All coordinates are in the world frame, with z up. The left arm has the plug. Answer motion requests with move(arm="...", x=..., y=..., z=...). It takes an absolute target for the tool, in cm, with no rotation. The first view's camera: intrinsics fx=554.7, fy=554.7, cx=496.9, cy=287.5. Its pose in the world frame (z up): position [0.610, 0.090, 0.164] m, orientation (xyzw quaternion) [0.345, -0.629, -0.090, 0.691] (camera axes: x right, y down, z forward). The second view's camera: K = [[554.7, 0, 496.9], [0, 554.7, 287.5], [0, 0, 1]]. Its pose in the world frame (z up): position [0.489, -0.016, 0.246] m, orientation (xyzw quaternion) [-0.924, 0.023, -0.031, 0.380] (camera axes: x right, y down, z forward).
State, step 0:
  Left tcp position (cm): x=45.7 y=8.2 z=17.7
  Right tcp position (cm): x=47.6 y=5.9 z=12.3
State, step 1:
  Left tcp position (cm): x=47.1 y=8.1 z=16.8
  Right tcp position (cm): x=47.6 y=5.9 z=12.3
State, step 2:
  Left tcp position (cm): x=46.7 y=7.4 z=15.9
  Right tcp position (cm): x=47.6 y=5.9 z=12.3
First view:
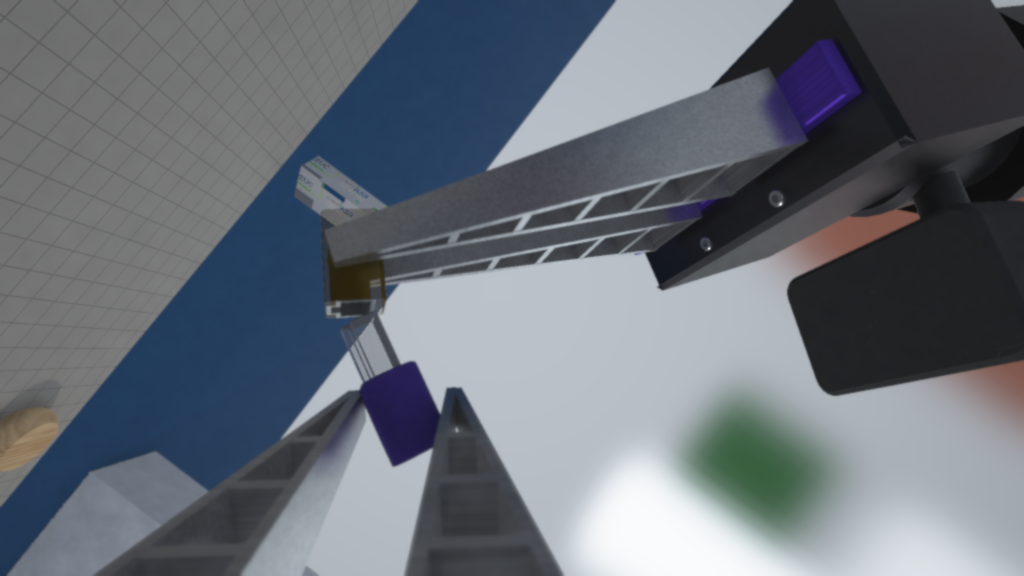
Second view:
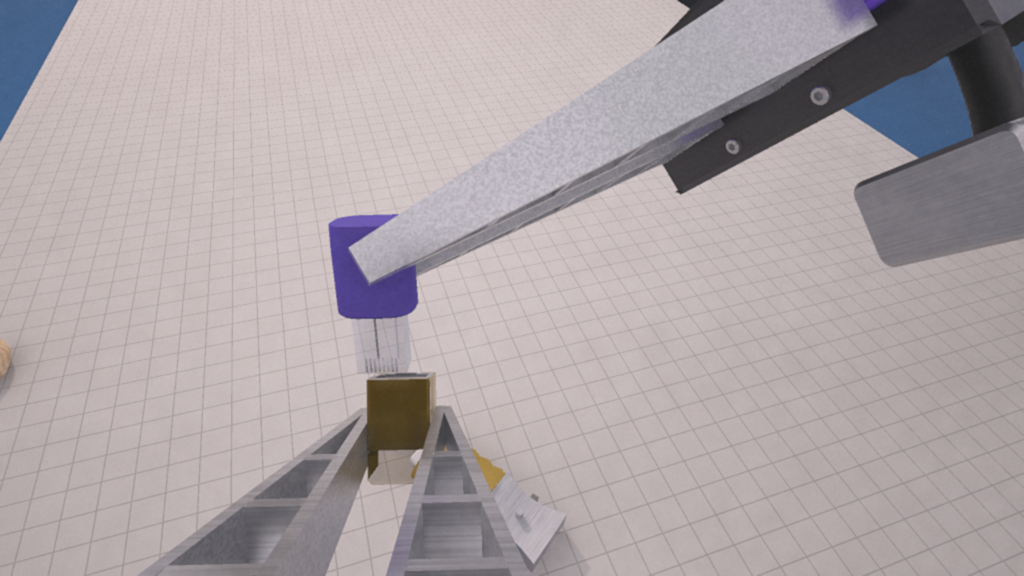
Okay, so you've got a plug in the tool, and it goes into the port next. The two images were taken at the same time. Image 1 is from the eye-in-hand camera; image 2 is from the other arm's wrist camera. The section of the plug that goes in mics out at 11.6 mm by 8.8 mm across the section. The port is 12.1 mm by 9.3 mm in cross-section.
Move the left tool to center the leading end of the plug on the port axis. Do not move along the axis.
move(arm="left", x=47.1, y=7.5, z=15.8)
